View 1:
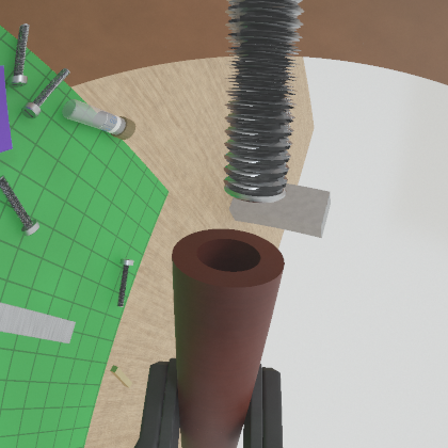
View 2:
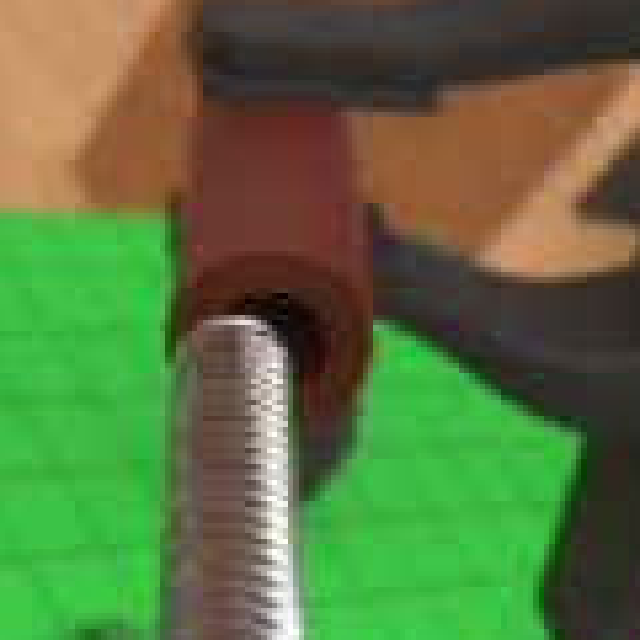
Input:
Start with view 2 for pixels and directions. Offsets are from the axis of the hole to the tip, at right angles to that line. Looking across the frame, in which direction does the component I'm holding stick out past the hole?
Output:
To the left.
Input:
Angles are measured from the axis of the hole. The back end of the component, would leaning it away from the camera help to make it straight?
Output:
No
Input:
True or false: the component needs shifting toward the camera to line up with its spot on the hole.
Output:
False
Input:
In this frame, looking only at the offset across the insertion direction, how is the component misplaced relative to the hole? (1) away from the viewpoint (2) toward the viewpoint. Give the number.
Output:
2
